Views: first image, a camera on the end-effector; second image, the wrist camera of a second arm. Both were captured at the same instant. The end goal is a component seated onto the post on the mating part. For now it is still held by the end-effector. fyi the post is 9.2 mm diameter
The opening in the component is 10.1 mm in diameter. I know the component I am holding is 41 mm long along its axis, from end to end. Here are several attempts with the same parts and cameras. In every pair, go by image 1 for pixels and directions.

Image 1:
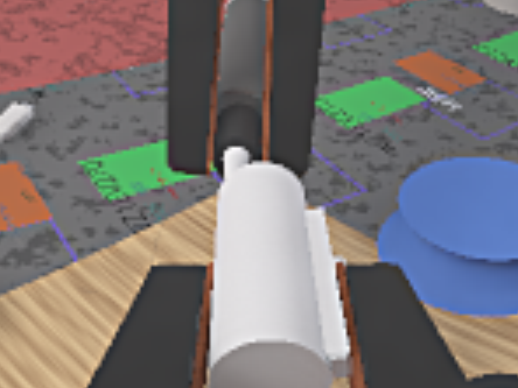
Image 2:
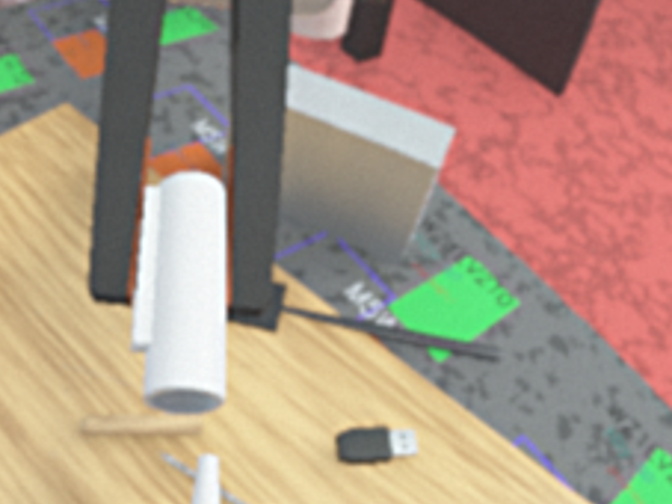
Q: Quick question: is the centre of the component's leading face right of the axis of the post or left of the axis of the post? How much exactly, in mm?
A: Right, 4 mm
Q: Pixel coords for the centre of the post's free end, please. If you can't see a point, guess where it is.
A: [234, 184]
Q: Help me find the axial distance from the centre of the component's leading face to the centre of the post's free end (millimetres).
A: 8 mm

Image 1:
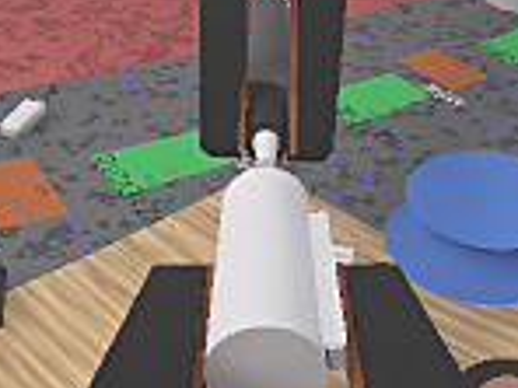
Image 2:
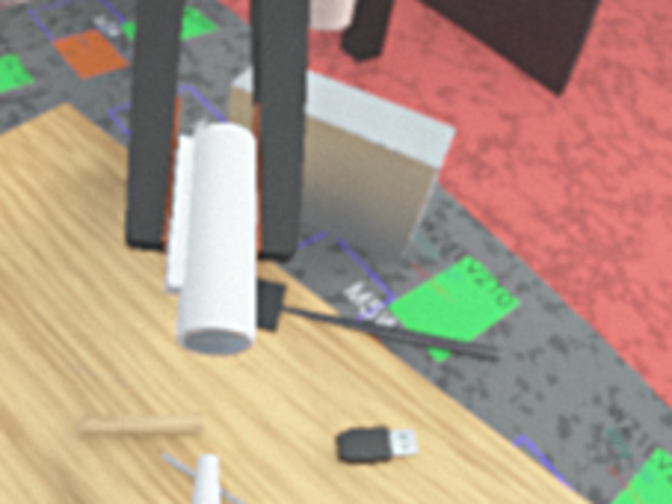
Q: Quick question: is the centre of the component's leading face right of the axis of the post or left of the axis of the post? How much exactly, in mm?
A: 0 mm
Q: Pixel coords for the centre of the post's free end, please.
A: [266, 165]
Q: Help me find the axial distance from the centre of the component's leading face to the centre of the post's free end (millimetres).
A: 18 mm

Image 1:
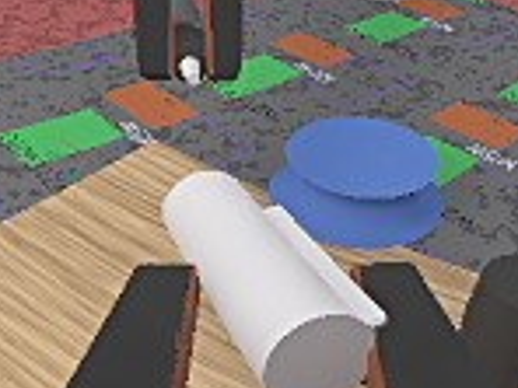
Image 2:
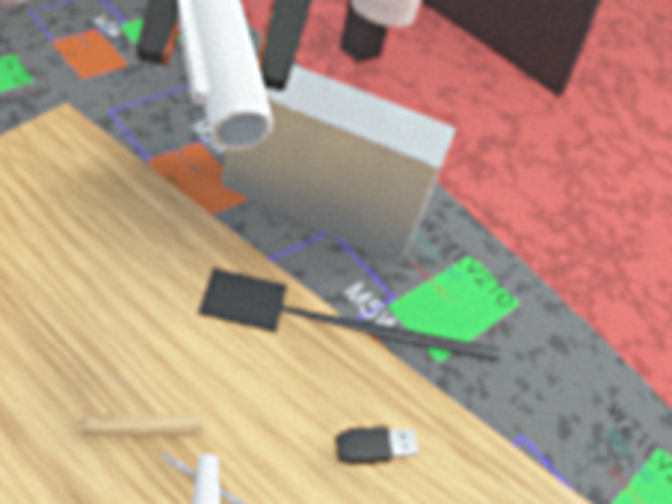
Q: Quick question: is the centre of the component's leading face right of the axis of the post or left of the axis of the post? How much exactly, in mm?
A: Left, 4 mm
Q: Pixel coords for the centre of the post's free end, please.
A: [193, 79]
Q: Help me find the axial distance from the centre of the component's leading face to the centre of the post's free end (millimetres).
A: 65 mm
